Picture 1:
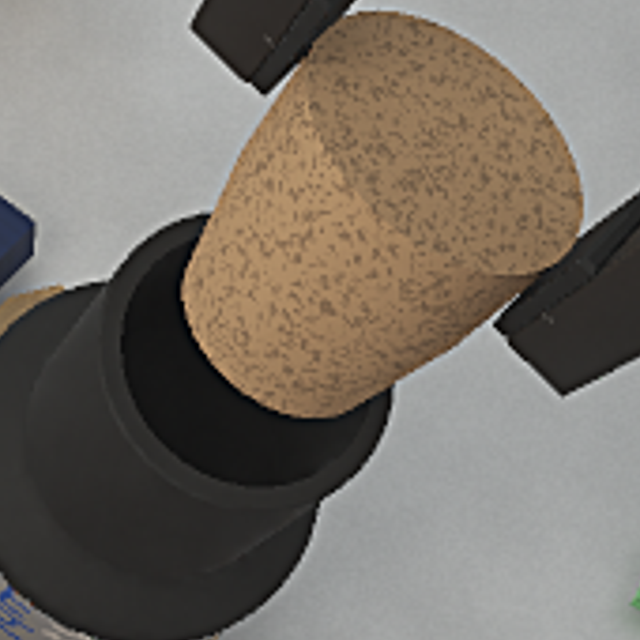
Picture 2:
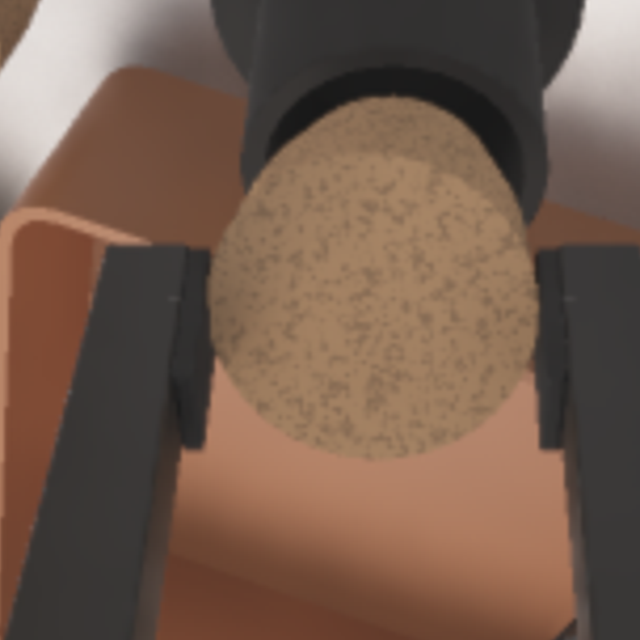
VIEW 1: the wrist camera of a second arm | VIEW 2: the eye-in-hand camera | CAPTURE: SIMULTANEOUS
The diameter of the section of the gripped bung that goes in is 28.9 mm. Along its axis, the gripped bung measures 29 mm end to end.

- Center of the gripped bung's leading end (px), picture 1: (280, 324)
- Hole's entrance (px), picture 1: (249, 358)
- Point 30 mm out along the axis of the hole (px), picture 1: (367, 245)
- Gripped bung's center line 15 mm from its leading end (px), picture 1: (360, 235)
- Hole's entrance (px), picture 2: (394, 174)
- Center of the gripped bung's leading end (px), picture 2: (391, 201)
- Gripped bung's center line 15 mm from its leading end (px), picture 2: (382, 253)
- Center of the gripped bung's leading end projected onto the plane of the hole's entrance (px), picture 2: (392, 162)
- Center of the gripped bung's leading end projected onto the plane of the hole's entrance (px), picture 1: (257, 346)
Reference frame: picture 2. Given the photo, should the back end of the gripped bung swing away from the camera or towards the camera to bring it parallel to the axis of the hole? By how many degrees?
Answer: 19° away
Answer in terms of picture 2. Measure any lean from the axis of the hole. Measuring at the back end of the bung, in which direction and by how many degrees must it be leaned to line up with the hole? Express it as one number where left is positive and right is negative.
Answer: -3°
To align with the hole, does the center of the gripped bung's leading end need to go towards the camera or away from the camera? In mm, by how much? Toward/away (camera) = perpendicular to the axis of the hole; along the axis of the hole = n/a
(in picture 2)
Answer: 2 mm away
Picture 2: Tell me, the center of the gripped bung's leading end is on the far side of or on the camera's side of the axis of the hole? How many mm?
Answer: 2 mm to the camera's side
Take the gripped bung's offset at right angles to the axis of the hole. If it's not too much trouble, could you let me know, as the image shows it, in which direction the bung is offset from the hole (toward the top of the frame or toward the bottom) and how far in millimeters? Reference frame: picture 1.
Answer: Toward the top of the frame, 1 mm
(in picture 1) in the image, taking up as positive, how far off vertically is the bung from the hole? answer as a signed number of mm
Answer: +1 mm
